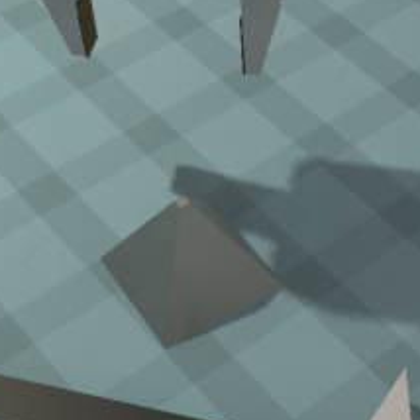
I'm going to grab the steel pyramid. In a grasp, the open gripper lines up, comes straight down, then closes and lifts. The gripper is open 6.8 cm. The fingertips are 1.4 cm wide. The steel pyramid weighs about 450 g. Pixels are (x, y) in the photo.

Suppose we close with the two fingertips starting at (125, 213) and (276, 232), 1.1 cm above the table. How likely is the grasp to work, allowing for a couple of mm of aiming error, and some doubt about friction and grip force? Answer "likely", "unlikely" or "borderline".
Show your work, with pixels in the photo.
Way in: clear.
The fingers overlap it by 2.4 cm from their tips.
They meet a corner or a slope.
That's too steep for friction to hold.
Answer: unlikely
